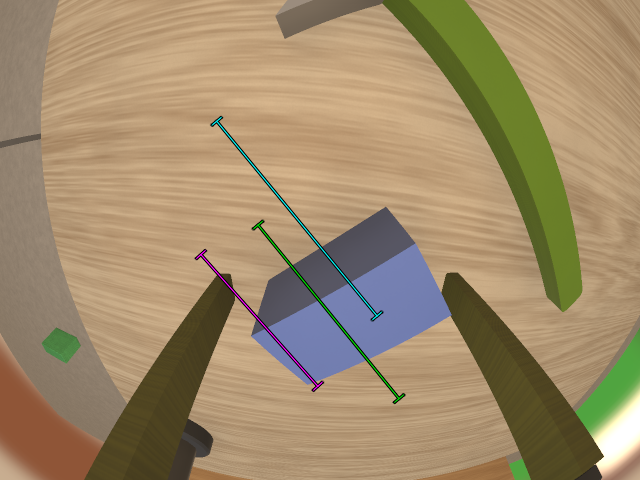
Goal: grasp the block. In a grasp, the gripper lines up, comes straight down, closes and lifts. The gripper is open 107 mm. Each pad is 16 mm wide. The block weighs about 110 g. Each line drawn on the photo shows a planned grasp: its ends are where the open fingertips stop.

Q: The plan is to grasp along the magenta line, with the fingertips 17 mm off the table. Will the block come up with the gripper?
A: No.
